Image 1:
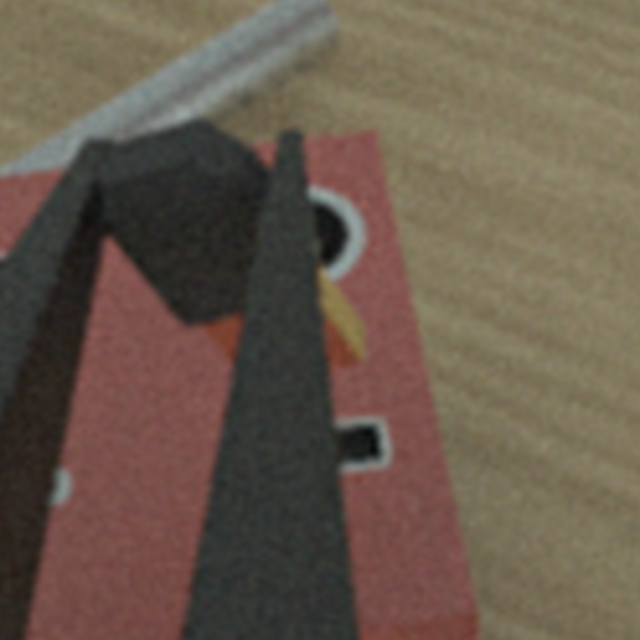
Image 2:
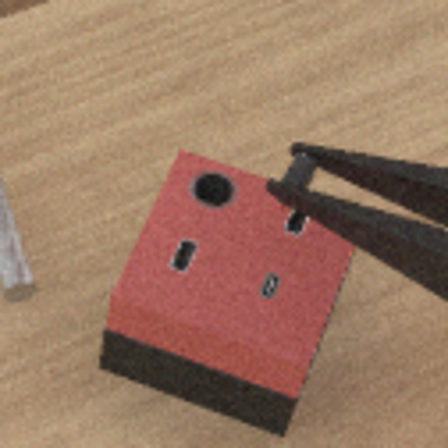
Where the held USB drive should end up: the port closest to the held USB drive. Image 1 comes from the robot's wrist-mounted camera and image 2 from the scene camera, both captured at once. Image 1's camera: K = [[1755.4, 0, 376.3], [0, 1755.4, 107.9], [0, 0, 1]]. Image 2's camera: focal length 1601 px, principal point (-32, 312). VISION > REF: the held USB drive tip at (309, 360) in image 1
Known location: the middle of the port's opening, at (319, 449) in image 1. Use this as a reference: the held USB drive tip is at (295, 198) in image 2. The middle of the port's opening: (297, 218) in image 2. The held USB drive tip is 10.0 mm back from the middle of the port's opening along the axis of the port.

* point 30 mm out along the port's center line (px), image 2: (314, 164)
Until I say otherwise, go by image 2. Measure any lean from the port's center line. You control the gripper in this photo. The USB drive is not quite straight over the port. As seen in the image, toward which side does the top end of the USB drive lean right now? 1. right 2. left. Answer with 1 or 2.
2
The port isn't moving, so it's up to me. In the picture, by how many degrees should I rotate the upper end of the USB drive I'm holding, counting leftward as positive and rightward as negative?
-3°
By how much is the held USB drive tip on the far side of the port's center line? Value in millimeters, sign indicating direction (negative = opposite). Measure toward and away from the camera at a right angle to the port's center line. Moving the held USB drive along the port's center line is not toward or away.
0
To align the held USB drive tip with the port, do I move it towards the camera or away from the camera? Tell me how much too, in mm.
0 mm
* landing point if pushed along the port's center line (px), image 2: (289, 215)
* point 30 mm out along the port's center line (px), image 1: (297, 235)
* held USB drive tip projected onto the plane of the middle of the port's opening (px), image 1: (316, 426)
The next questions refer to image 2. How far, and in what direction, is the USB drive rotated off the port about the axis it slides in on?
9 degrees clockwise
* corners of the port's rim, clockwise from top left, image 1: (254, 438), (378, 421), (385, 461), (258, 478)
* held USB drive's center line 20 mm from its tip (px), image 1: (211, 231)
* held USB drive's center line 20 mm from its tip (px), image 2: (296, 180)
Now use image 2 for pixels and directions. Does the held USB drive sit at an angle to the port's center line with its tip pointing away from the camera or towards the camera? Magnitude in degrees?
22 degrees away
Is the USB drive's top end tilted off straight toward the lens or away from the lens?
Toward the lens, 22 degrees.
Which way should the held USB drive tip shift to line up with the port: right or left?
right
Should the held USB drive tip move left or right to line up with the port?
right
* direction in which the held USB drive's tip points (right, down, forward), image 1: [0.42, 0.67, 0.61]
